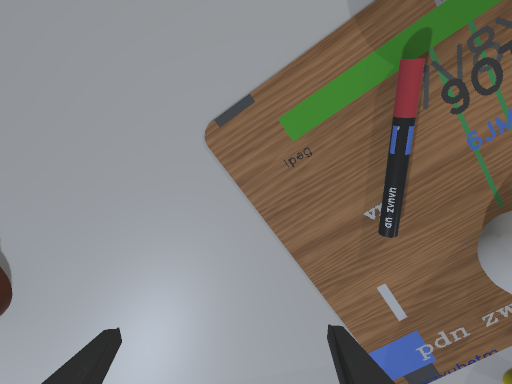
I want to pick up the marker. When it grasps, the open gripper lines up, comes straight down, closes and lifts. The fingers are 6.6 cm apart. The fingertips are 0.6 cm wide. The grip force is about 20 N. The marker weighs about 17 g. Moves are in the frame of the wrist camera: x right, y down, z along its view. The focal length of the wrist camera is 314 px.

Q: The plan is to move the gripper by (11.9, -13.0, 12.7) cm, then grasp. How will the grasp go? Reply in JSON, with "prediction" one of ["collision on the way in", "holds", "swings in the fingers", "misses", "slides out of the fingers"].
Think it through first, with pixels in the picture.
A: Open fingertips: (361, 74) and (452, 73)
Their height above the table: 0.8 cm
Way in: clear.
The fingers overlap it by 0.8 cm from their tips.
Width at the pads: 1.6 cm
Once gripped, the pads press on it about 5° from head-on.
Weight: about 17 g
Center of mass: (398, 154), 6.0 cm horizontally from the middle of where it's gripped
The pads can hold that.
Answer: {"prediction": "holds"}

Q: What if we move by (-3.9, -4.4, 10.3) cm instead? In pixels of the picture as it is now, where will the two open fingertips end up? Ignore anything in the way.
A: (128, 194) and (231, 192)

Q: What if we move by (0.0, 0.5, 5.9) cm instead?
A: (170, 291) and (301, 289)

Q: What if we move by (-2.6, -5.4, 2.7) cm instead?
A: (84, 171) and (247, 169)

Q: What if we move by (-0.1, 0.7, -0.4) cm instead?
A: (111, 363) and (325, 359)
